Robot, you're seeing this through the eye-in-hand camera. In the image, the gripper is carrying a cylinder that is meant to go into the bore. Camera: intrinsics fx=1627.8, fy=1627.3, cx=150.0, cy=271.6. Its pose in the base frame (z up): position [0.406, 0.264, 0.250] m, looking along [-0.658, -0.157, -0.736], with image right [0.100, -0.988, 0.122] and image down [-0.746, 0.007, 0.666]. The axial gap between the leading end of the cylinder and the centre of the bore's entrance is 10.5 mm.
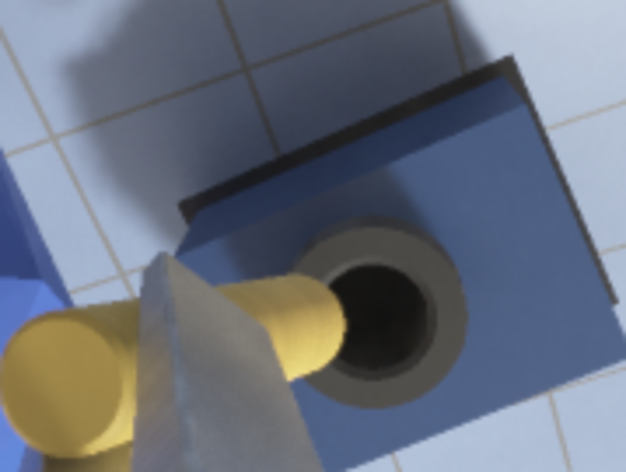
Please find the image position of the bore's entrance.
(372, 319)
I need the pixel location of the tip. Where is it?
(297, 323)
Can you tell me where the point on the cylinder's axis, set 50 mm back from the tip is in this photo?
(184, 353)
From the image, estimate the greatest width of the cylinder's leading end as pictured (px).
86 px
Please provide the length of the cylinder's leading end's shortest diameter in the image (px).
83 px
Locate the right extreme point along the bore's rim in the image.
(428, 321)
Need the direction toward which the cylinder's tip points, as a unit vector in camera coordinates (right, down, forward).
[0.34, -0.04, 0.94]
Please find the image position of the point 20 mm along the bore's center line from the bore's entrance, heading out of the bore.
(373, 355)
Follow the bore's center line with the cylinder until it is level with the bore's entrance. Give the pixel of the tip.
(299, 306)
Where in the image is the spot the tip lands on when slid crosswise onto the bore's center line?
(373, 337)
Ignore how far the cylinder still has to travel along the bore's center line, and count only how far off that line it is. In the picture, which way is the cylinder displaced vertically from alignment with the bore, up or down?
Up
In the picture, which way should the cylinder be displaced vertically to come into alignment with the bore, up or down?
Down
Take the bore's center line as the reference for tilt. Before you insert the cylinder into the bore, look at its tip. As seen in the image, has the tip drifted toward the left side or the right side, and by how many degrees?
The right side, 13 degrees
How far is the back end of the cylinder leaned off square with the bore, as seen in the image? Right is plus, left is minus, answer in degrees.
-13°
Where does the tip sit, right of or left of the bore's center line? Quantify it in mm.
Left, 10.9 mm
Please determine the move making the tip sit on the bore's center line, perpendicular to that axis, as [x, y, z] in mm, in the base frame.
[0.3, -10.5, 3.3]
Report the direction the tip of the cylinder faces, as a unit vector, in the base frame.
[-0.56, -0.49, -0.67]
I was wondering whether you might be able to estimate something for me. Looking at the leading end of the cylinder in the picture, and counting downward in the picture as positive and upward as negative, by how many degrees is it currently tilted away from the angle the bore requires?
+10°
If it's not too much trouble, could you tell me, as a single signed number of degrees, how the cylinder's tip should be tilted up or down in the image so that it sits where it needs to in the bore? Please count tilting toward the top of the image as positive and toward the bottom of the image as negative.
+10°
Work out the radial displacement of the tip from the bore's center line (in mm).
11.0 mm
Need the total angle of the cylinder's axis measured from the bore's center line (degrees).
16°
